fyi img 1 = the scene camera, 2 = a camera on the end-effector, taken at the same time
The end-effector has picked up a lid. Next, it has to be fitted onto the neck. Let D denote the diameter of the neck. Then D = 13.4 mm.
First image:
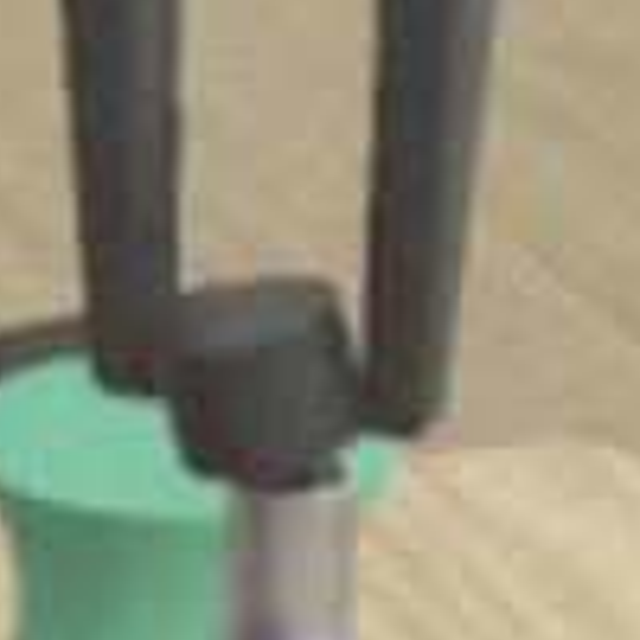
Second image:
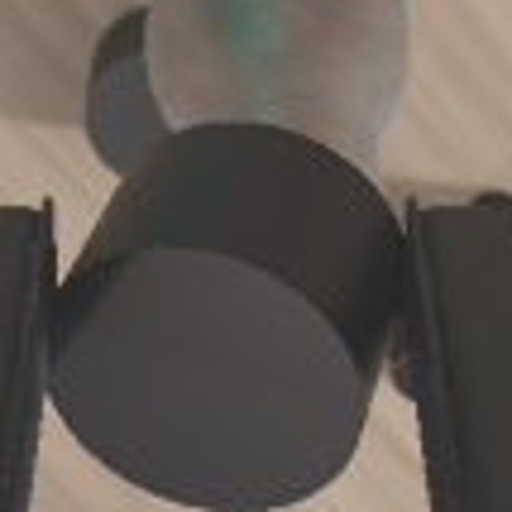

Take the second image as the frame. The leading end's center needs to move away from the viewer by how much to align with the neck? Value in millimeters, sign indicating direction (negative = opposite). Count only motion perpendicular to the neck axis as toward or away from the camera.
+0.5

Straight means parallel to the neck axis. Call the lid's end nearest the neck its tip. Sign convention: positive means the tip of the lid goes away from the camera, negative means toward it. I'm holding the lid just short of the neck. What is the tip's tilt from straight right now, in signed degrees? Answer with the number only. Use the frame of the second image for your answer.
-4

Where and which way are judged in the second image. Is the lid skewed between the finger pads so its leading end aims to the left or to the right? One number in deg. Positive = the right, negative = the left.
+15
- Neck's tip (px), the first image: (293, 471)
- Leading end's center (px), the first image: (276, 441)
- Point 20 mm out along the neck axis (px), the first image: (298, 284)
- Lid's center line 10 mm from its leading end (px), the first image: (251, 351)
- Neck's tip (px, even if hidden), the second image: (287, 234)
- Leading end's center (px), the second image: (258, 251)
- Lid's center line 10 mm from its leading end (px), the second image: (216, 345)
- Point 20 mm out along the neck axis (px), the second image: (296, 413)
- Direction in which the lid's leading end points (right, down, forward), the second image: [0.26, -0.60, 0.76]
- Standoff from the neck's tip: 2.8 mm
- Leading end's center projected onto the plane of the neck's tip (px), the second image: (257, 229)
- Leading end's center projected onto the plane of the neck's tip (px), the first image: (276, 467)
